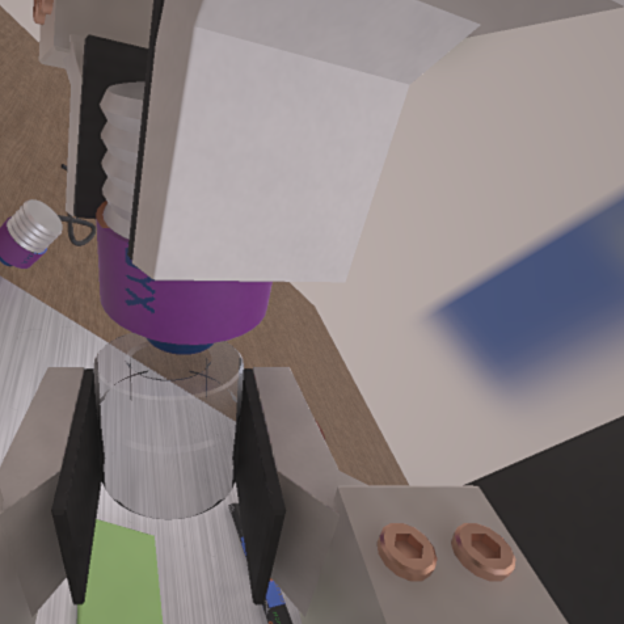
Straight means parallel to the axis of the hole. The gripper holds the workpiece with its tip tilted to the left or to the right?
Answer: The tip is tilted to the left.
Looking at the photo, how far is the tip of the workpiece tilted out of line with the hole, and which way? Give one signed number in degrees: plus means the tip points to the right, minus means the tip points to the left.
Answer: -3°
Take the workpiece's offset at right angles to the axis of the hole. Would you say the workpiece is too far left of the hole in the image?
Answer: No
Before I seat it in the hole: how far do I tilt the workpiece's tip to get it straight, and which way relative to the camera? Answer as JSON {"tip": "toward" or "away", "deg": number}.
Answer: {"tip": "toward", "deg": 11}
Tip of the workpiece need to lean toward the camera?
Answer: Yes
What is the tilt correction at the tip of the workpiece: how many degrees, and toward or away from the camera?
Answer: 11° toward the camera
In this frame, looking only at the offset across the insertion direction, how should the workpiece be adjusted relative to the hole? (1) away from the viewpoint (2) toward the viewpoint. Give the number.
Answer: 2
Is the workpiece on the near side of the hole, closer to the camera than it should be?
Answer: No
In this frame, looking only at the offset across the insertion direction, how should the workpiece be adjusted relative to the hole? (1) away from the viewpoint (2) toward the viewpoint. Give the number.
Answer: 2
